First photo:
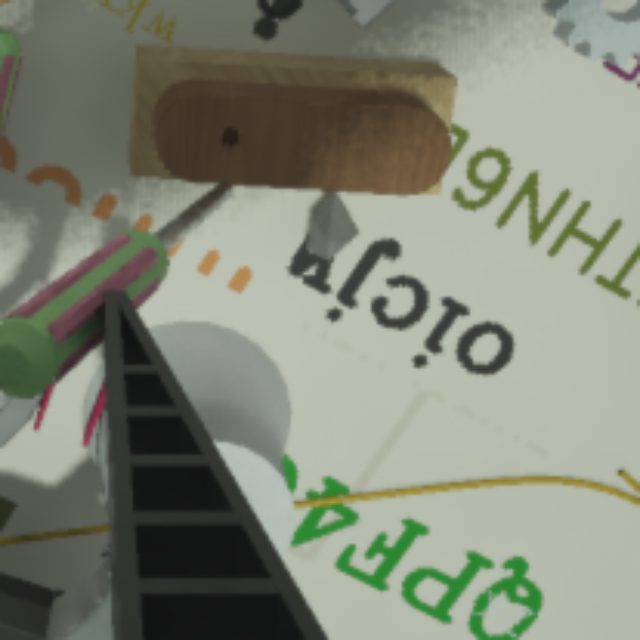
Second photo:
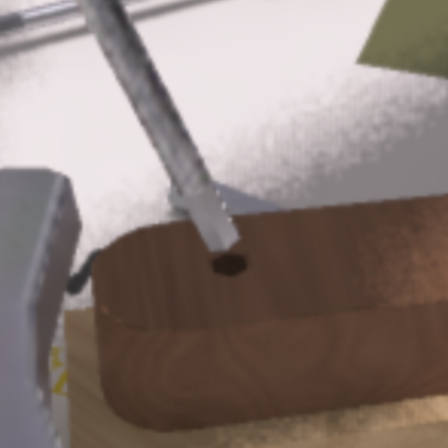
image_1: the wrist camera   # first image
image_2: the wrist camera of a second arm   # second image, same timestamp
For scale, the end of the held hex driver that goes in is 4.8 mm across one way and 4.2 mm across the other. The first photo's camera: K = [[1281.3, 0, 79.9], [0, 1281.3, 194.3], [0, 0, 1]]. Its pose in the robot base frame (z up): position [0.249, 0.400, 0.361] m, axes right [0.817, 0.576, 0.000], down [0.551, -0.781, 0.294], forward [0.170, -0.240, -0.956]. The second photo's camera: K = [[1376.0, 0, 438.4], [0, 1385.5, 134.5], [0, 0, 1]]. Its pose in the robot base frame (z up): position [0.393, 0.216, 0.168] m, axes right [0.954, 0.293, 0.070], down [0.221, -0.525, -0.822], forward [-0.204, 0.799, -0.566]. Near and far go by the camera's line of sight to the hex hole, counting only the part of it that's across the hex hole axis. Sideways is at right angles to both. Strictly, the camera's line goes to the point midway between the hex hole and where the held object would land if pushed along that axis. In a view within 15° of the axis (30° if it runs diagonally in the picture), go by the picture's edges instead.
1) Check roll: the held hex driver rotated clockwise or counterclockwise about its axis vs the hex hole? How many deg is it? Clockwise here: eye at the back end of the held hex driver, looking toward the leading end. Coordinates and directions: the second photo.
Unclear from this view: somewhere between 10° clockwise and 23° counterclockwise. A closer look or another angle would help.
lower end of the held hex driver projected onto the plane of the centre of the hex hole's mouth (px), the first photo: x=220, y=176
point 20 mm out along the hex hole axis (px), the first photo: x=240, y=158
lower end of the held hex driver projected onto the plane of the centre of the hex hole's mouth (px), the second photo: x=225, y=312
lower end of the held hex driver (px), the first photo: x=225, y=190
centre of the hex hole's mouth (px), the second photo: x=229, y=261
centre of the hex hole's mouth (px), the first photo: x=231, y=137
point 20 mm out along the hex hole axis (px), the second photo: x=226, y=146
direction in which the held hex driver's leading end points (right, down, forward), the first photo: [0.35, -0.20, 0.91]
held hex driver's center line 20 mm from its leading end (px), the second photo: x=162, y=122
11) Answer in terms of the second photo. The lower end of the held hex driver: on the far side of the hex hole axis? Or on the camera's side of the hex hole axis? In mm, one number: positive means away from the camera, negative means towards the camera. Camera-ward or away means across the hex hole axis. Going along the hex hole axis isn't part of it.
-10.6
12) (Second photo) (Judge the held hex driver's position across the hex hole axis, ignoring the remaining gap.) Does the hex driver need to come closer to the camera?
No.
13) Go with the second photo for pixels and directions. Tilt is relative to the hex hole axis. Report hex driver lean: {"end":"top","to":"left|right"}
{"end":"top","to":"left"}
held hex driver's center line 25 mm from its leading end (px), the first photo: x=198, y=211
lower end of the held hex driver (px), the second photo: x=224, y=240
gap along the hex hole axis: 12.4 mm
